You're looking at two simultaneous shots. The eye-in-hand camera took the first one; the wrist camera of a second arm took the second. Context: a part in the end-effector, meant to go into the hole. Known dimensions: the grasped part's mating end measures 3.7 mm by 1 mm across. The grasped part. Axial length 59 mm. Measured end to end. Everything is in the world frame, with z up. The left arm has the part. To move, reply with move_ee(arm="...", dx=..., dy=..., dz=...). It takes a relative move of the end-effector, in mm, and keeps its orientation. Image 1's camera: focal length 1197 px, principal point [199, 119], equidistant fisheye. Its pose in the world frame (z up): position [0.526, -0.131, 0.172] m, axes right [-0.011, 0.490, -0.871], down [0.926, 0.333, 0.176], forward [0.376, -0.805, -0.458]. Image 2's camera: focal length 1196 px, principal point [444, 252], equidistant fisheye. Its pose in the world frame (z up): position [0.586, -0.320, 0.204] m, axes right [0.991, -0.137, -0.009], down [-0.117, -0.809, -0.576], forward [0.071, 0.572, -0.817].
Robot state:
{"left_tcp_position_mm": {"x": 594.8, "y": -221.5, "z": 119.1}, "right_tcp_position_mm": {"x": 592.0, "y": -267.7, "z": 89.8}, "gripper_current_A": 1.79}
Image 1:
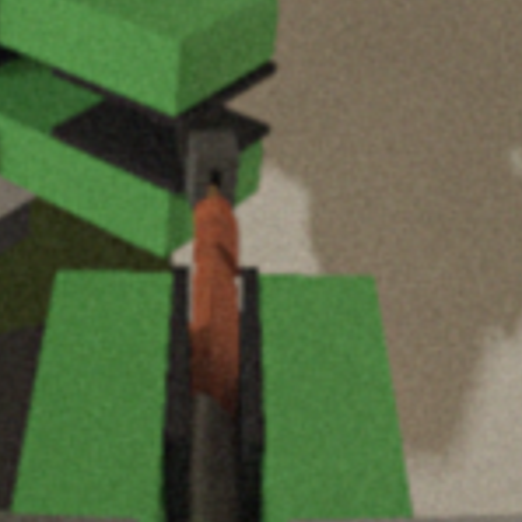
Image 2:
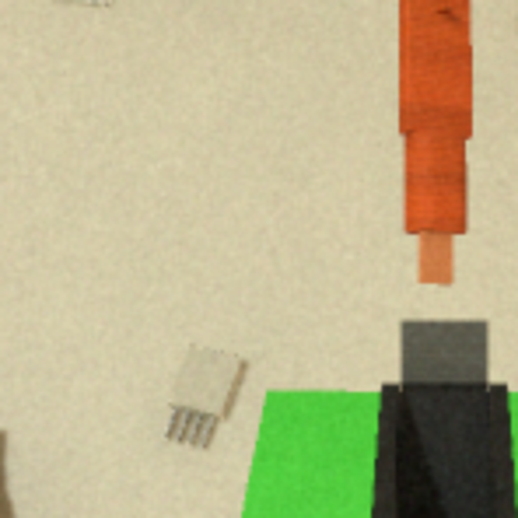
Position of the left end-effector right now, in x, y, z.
{"x": 594.8, "y": -221.5, "z": 119.1}
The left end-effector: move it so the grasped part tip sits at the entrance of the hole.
move_ee(arm="left", dx=0.3, dy=-3.9, dz=-2.0)
